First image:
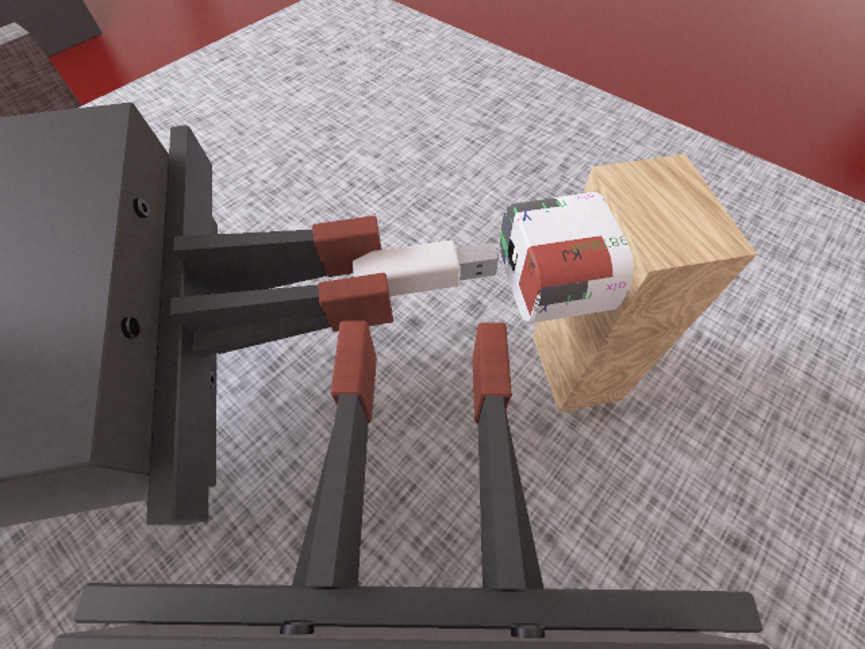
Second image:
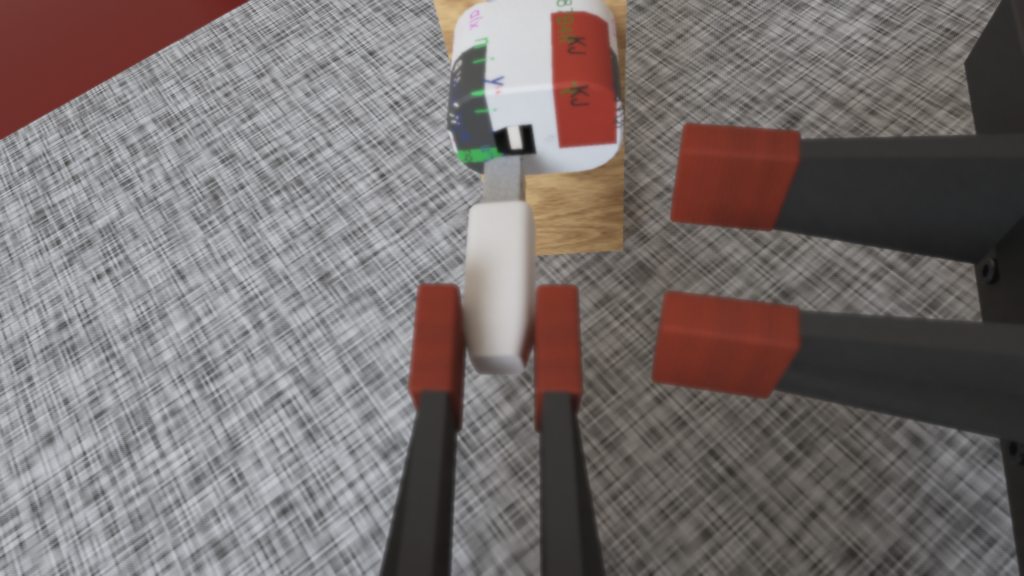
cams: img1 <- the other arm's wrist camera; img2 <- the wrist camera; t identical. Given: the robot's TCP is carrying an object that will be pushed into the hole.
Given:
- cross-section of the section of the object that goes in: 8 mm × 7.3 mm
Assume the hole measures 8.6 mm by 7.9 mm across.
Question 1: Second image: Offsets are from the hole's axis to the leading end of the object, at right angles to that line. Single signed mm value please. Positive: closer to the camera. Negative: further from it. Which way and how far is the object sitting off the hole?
-3.5
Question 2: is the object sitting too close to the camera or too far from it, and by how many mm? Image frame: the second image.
too far from the camera, 3.5 mm
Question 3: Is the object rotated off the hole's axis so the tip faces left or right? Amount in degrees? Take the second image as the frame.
0°
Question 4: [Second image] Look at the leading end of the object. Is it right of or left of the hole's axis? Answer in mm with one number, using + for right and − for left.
-1.8
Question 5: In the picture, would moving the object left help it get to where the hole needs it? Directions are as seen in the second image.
No
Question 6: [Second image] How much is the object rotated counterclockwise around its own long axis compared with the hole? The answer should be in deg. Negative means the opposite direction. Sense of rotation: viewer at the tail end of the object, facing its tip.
1
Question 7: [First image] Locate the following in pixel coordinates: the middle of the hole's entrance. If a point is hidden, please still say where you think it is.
[512, 254]
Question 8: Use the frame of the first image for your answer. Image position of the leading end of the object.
[494, 257]
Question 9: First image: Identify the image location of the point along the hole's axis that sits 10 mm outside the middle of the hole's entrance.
[479, 259]
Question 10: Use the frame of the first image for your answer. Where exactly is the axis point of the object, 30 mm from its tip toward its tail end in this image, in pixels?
[397, 271]
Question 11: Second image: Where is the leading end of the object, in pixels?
[505, 169]
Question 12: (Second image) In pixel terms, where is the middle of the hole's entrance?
[514, 140]
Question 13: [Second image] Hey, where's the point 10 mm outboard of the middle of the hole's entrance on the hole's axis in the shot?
[514, 180]
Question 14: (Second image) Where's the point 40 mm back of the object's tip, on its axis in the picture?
[498, 351]
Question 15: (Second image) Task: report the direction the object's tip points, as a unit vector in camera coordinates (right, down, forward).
[0.02, -0.87, 0.50]
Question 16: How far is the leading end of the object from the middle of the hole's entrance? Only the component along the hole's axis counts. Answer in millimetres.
4.4 mm
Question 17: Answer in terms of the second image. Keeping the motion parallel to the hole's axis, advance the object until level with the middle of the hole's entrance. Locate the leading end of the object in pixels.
[505, 152]
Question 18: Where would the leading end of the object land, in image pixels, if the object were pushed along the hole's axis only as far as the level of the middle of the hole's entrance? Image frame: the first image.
[508, 255]
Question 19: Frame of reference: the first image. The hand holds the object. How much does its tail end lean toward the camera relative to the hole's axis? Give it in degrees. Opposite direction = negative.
0
